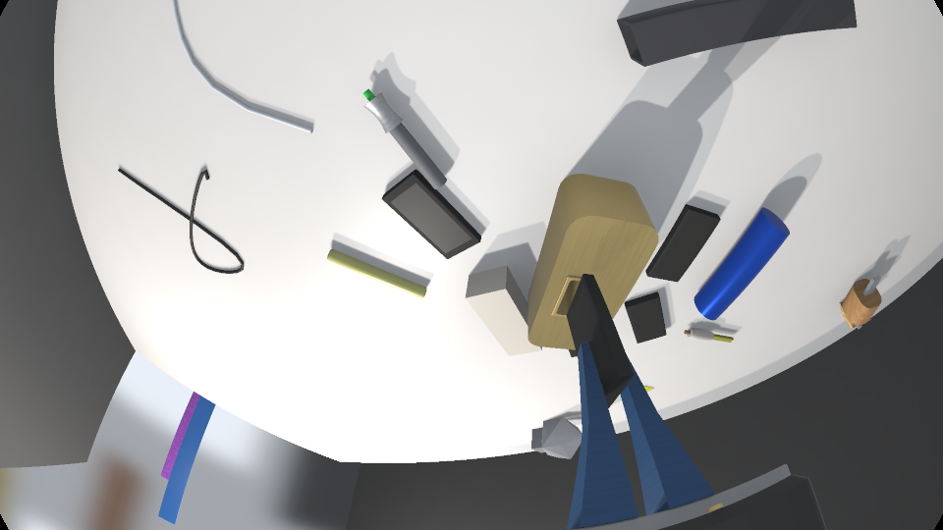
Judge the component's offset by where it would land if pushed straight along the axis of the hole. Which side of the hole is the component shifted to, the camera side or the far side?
The camera side, 16.3 mm.
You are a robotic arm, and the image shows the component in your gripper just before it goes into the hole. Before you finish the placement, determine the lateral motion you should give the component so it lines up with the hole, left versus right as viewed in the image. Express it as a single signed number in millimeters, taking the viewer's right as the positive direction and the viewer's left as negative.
-5.4 mm
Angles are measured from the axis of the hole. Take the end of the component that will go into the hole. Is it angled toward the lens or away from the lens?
Away from the lens
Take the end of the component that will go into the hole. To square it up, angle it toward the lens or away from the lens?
Toward the lens
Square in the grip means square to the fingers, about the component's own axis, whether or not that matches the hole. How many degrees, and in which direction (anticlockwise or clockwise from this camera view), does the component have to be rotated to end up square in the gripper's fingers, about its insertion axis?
7°, anticlockwise
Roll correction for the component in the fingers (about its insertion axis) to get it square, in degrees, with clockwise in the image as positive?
-7°
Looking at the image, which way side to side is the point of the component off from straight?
Left
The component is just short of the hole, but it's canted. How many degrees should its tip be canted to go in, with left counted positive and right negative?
-8°
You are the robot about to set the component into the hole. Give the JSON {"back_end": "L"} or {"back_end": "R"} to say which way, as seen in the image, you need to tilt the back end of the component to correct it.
{"back_end": "L"}
